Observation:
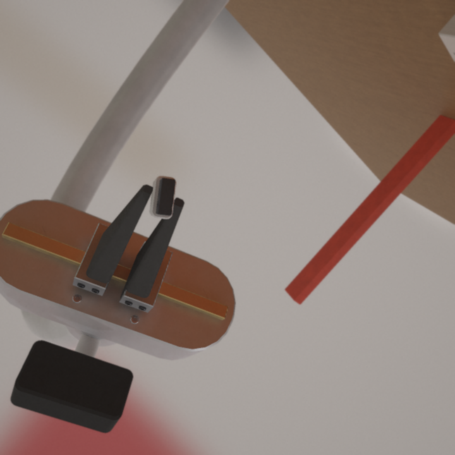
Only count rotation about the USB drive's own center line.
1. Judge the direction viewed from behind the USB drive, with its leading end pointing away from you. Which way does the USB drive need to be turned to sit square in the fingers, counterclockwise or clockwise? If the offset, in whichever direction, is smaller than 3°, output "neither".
counterclockwise
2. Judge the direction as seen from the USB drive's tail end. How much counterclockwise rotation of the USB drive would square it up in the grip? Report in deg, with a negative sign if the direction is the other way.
16
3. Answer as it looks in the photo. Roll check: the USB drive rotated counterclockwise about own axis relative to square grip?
yes
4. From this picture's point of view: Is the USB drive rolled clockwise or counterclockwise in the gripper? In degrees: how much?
counterclockwise, 16°
